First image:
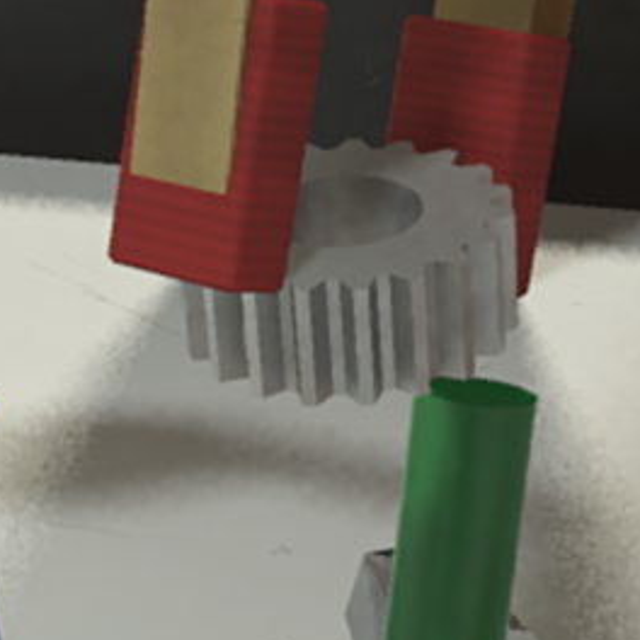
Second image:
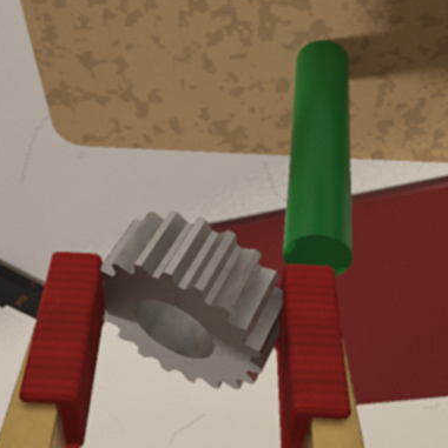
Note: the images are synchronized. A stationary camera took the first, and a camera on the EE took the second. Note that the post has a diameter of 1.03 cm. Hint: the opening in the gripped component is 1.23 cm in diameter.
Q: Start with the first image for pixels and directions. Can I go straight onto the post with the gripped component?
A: No. Tilt the gripped component's tail end 8° right and 17° away from the camera, pivoting on its leading end. Move the gripped component 11 mm right and 12 mm away from the camera. Then slide it straight on.
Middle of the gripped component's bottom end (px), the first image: (350, 321)
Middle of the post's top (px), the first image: (475, 391)
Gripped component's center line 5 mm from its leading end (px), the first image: (346, 265)
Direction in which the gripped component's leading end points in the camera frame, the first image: [0.08, 0.88, 0.46]
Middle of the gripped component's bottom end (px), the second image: (205, 276)
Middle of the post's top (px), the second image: (317, 257)
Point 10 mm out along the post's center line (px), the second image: (316, 312)
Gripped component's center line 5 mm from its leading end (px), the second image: (189, 303)
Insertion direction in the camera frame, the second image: [0.13, -0.69, 0.71]
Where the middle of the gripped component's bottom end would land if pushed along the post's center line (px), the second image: (211, 238)
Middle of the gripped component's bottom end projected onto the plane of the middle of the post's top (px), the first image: (340, 410)
